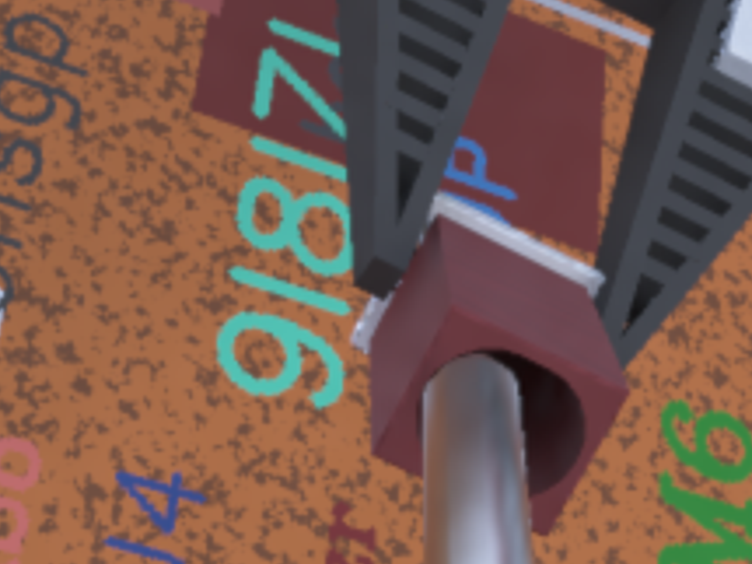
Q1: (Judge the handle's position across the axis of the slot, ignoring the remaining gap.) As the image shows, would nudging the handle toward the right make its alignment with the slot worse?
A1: No

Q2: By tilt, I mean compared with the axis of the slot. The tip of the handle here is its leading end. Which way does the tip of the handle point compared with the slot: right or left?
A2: Right

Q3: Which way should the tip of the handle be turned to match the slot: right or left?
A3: Left

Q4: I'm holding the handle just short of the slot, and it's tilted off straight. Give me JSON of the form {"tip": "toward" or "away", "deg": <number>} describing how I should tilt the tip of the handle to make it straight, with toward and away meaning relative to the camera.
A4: {"tip": "away", "deg": 9}

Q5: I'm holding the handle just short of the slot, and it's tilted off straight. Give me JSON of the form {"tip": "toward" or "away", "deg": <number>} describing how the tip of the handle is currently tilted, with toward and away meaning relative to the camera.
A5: {"tip": "toward", "deg": 9}

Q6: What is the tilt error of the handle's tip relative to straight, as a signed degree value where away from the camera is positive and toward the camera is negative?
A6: -9°

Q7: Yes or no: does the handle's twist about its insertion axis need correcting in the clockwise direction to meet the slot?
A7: Yes

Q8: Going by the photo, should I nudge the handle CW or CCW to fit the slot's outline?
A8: Nudge it 44° CW.

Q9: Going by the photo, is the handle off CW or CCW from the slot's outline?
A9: It's off 44° CCW.

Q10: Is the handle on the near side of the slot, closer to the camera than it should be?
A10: Yes

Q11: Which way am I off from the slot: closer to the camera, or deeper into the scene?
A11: Closer to the camera.
